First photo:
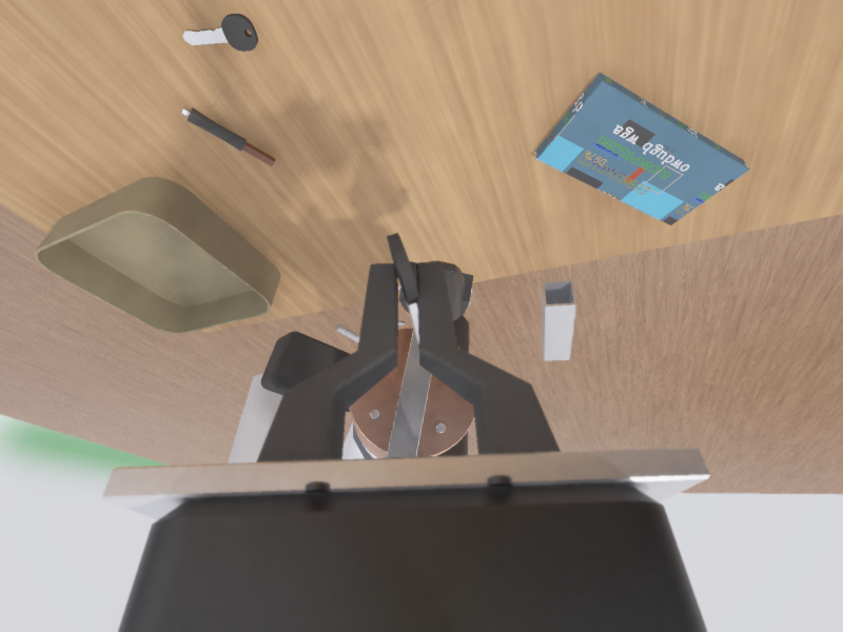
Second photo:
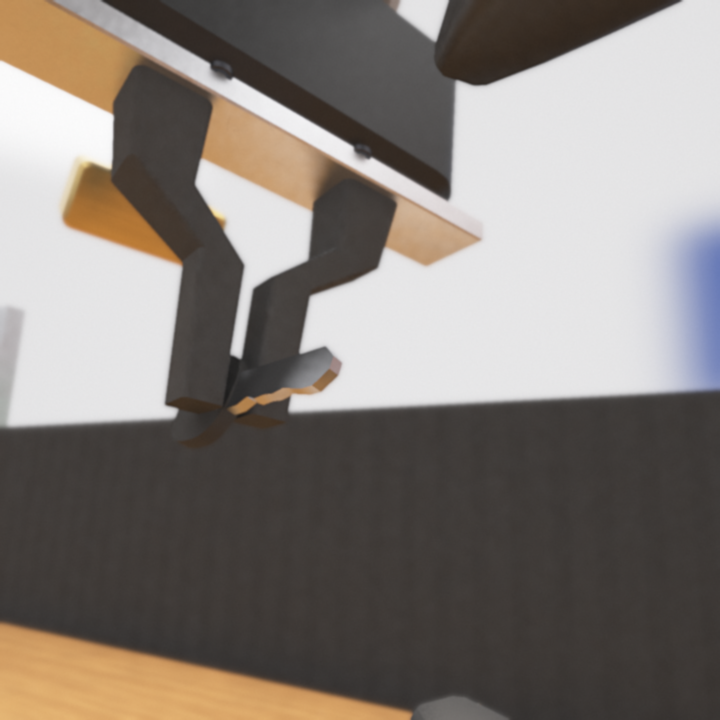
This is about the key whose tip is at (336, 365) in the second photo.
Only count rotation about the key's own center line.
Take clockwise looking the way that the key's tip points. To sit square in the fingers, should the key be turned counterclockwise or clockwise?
Clockwise

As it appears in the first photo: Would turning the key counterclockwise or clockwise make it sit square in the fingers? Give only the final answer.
Clockwise

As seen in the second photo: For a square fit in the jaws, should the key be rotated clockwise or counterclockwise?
Counterclockwise

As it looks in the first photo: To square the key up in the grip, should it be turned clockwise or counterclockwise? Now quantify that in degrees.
Clockwise, 15°
